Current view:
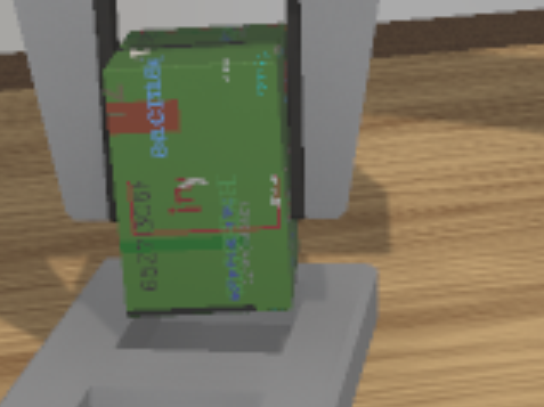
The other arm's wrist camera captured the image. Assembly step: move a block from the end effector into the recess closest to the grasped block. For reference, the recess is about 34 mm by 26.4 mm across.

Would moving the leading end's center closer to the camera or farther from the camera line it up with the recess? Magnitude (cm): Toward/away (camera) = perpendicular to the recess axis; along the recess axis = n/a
closer, 0.02 cm

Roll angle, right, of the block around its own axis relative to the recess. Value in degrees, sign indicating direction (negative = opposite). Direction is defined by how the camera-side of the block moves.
6

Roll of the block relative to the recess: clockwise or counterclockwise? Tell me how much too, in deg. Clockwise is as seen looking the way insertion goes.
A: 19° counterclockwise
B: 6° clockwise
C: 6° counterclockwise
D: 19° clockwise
C

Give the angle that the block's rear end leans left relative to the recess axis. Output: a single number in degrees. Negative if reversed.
2
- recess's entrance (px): (217, 313)
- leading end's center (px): (217, 282)
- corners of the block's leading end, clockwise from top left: (150, 256), (299, 249), (292, 310), (127, 318)
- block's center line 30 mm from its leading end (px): (202, 98)
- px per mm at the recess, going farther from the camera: 2.1
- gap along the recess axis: 0.53 cm
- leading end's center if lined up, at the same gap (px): (215, 282)
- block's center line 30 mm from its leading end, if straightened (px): (209, 99)
